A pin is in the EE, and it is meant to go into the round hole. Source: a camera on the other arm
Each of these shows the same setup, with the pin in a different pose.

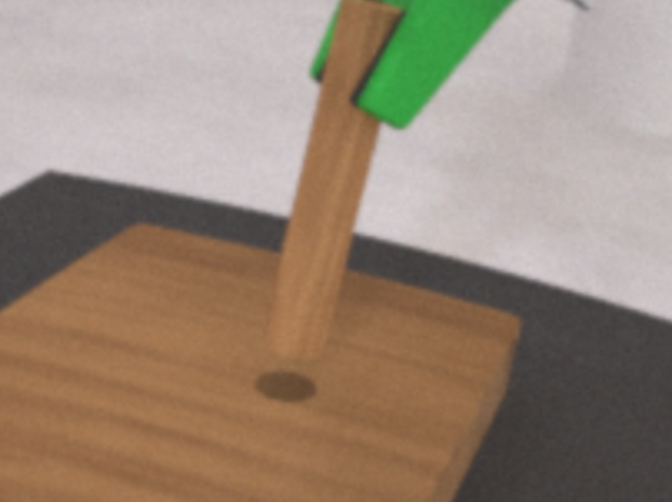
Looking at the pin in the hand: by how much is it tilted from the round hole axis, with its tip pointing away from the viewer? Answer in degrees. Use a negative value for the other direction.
-2
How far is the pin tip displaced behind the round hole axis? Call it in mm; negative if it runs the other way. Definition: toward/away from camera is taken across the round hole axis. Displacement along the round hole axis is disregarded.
+3
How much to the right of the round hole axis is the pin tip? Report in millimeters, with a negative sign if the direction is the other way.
0
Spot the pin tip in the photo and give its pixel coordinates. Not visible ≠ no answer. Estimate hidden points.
x=291, y=344
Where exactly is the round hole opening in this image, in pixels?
x=285, y=386
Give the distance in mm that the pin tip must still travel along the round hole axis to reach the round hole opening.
6 mm

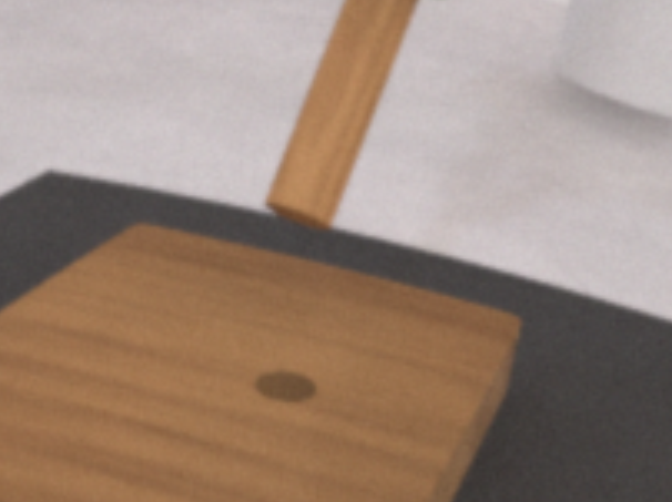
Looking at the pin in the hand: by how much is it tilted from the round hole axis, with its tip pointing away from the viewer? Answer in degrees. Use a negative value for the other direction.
-30
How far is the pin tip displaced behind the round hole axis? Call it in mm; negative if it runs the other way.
-8
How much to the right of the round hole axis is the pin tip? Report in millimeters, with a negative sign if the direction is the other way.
-1
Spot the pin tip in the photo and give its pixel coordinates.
x=297, y=216
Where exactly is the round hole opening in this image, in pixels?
x=285, y=386
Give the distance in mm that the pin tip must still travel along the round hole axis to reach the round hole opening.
31 mm

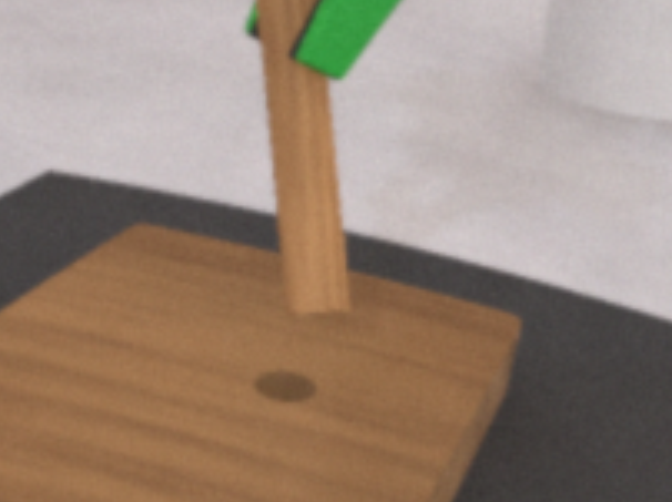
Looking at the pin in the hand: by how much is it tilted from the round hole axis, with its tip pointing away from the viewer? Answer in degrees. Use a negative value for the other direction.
-26
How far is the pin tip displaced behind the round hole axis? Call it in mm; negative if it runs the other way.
0
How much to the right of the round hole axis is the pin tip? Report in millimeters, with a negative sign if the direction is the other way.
+4
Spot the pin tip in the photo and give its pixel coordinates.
x=318, y=313
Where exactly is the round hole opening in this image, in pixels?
x=285, y=386
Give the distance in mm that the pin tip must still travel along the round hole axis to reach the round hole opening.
13 mm

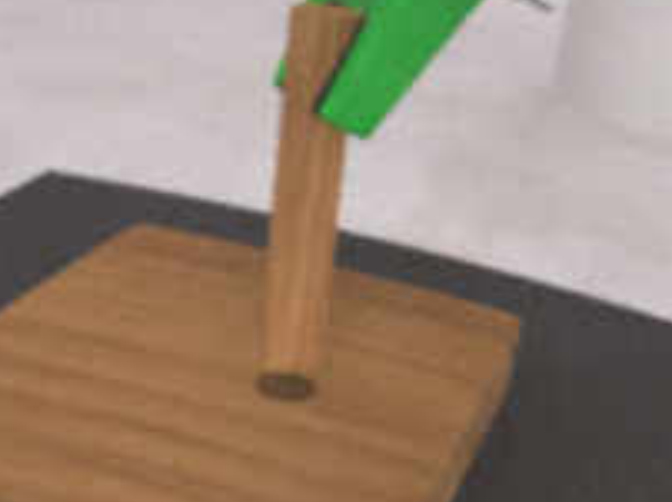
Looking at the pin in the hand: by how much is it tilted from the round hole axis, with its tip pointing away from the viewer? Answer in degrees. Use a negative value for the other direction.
0
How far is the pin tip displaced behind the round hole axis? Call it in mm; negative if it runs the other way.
0
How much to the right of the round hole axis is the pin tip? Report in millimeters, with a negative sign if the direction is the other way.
0
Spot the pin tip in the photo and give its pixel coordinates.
x=288, y=358
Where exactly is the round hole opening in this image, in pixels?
x=285, y=386
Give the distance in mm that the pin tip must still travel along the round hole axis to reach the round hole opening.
5 mm

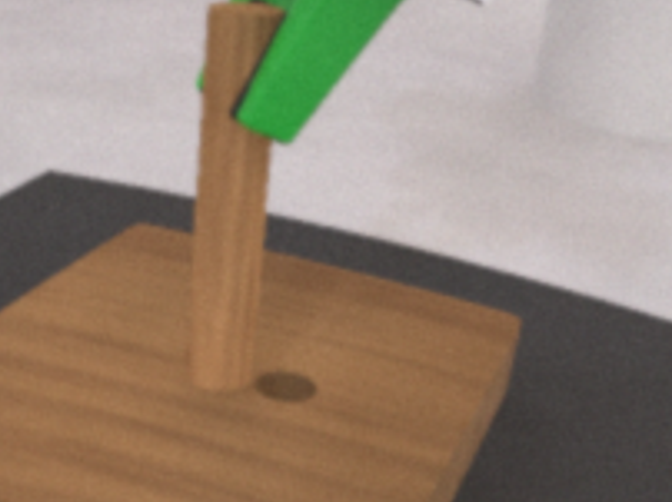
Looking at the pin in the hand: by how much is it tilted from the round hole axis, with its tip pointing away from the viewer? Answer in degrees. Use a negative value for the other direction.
0
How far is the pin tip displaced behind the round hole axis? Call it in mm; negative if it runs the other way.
-9
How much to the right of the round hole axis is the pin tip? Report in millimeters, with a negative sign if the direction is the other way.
-10
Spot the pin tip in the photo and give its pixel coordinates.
x=218, y=374
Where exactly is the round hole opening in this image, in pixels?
x=285, y=386
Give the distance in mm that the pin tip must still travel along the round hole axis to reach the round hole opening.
6 mm

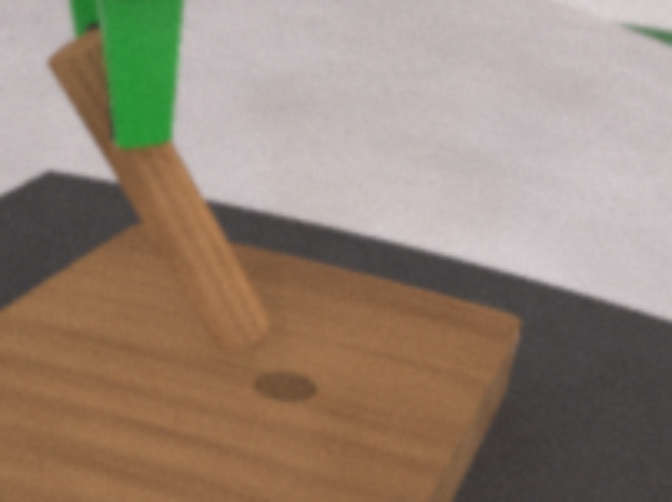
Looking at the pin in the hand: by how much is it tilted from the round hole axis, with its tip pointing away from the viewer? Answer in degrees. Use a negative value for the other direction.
+11
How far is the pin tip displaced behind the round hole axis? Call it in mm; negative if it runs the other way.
+9
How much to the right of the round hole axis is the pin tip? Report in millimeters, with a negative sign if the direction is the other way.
-8
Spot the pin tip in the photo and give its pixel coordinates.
x=241, y=330
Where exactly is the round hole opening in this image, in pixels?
x=285, y=386
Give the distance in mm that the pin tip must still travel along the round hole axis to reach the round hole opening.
5 mm

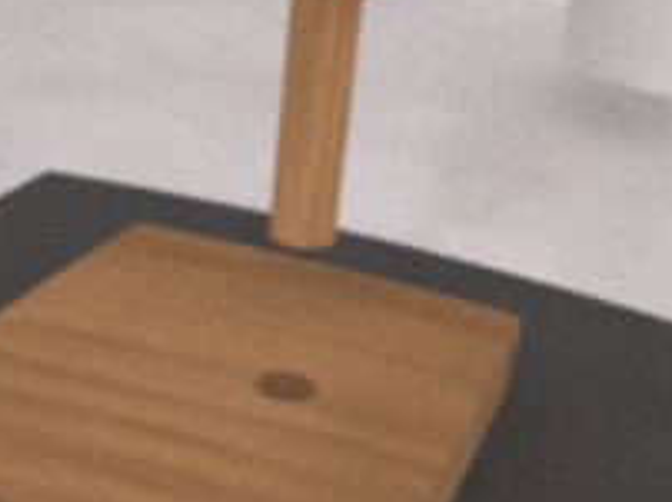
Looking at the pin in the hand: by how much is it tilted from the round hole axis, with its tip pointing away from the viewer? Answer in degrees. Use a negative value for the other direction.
0
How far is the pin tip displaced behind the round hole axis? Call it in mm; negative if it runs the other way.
0
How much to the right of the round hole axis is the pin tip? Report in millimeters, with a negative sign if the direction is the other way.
0
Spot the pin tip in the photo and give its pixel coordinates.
x=302, y=235
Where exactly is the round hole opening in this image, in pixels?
x=285, y=386
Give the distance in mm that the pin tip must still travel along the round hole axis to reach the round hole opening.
25 mm

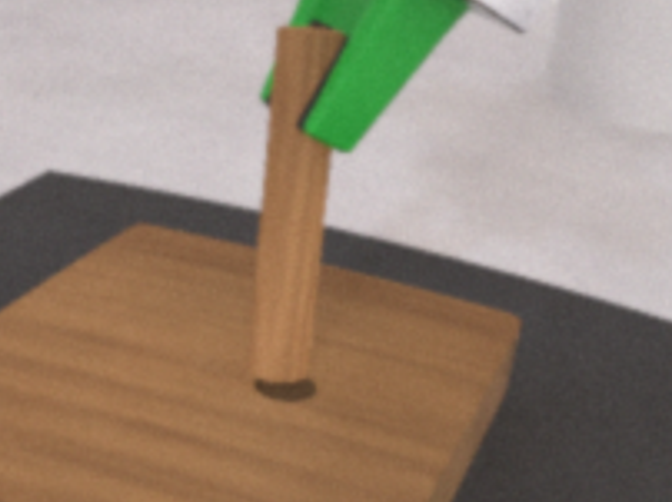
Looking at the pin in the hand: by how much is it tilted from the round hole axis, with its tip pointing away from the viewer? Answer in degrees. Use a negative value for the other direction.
-5
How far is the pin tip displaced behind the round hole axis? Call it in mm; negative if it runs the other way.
+4
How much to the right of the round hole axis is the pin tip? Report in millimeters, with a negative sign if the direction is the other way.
-2
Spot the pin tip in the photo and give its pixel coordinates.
x=277, y=370
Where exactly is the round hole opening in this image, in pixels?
x=285, y=386
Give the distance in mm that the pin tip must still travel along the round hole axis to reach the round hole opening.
1 mm
